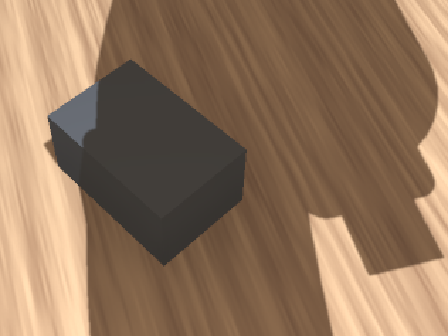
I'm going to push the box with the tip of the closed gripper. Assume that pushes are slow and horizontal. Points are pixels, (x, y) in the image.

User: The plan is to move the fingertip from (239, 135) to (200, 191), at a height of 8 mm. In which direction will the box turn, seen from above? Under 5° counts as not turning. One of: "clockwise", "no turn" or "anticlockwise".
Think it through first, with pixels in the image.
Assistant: In the image, it goes mostly down.
The center of mass is at (146, 158). Projected to the push's height, it's at (147, 171).
The push's line passes right of the center of mass.
Pushing down, right of the center of mass, turns it clockwise.
Answer: clockwise
